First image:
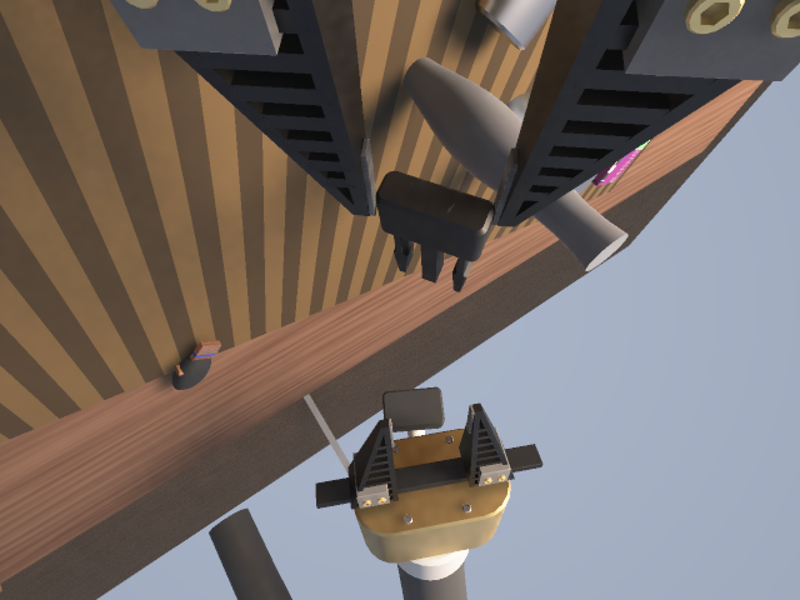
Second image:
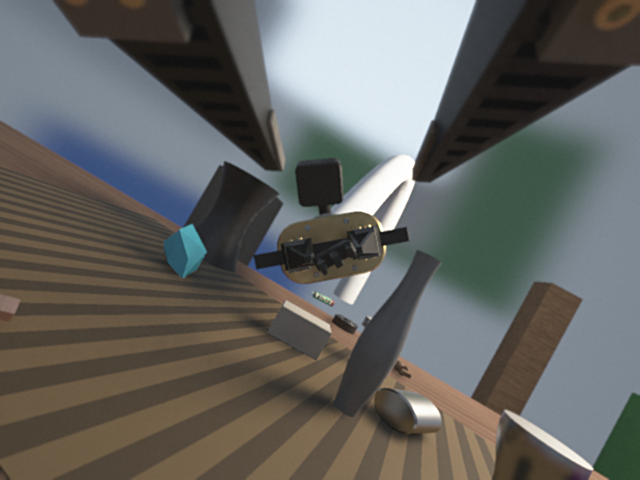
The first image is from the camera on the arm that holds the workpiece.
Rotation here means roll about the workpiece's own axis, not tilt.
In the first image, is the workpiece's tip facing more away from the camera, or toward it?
away
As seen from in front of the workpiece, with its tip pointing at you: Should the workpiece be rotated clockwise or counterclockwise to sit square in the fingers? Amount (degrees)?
17° clockwise
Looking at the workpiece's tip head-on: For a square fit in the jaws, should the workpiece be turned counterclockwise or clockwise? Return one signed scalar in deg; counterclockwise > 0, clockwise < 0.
-17
